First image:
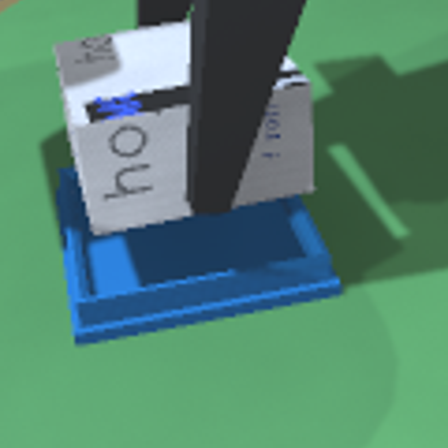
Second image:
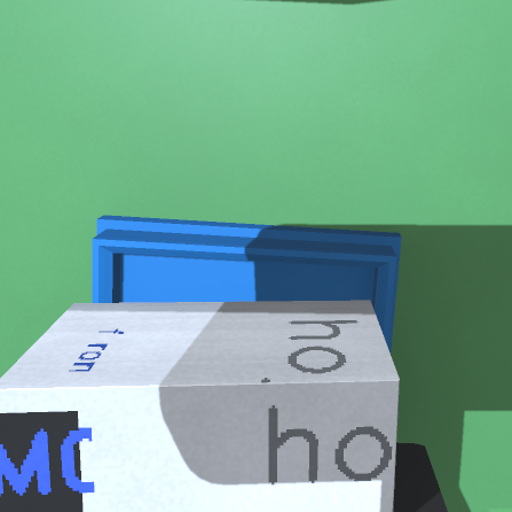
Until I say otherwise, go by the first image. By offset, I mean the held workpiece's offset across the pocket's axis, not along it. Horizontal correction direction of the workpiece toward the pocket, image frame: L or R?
L
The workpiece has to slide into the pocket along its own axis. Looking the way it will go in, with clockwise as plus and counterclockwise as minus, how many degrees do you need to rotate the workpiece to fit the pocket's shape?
+3°
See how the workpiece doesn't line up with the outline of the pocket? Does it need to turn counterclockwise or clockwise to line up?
clockwise
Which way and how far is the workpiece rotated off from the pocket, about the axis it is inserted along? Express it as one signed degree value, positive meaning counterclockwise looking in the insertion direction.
+3°
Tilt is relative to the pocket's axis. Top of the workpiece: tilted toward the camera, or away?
Away
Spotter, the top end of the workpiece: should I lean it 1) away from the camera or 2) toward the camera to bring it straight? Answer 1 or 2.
2
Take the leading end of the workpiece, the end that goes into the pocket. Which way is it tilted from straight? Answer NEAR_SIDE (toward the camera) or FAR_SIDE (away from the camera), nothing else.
NEAR_SIDE
